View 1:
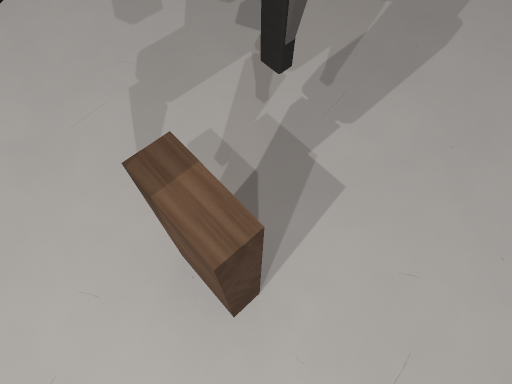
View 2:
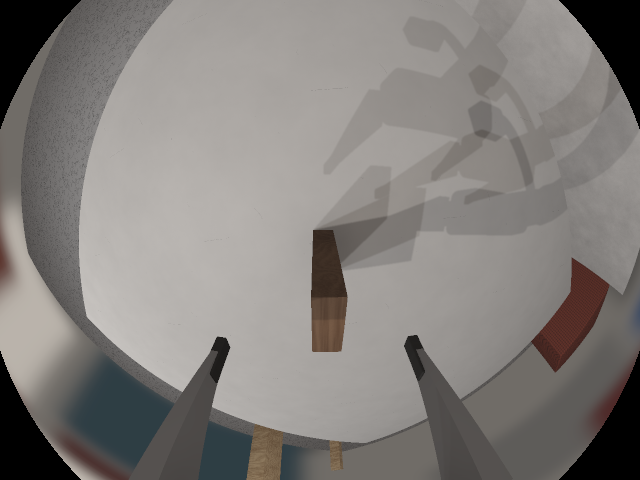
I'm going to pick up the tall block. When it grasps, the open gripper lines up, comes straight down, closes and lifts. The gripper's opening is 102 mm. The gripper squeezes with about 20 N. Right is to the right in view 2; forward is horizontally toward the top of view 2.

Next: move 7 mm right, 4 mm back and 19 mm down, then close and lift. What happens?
The fingers miss it, and close on air.

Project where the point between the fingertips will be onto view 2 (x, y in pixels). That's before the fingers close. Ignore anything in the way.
(327, 328)
